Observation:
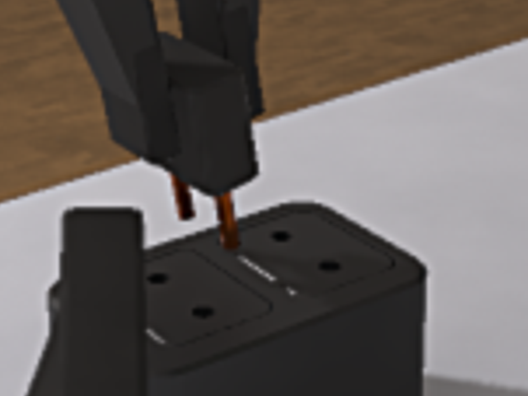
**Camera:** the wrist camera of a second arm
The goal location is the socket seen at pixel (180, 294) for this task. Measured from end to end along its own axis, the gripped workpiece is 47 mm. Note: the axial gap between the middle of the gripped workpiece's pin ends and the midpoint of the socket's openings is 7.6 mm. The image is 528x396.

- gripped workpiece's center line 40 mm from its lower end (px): (181, 84)
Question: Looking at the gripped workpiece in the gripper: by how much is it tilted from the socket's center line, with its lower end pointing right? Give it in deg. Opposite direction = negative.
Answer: 8
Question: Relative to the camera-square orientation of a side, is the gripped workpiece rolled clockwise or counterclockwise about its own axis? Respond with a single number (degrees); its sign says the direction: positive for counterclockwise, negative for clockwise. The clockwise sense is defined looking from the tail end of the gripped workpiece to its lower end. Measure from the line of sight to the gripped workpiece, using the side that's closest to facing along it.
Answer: 29
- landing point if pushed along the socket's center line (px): (209, 259)
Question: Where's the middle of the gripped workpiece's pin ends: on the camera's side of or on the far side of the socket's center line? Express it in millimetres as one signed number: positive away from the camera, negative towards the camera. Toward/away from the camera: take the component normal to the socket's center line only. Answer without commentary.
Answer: 16.6
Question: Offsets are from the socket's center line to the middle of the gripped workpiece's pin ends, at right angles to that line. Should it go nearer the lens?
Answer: Yes
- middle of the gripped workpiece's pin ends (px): (209, 231)
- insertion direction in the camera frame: [0.05, 0.92, 0.38]
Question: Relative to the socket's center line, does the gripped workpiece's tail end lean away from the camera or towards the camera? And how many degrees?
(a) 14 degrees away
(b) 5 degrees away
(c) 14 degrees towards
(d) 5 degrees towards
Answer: d
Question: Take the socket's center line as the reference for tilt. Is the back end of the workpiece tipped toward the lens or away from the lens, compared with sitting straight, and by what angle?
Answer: Toward the lens, 5°
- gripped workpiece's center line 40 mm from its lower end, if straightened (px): (205, 76)
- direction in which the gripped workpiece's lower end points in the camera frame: [0.19, 0.88, 0.44]
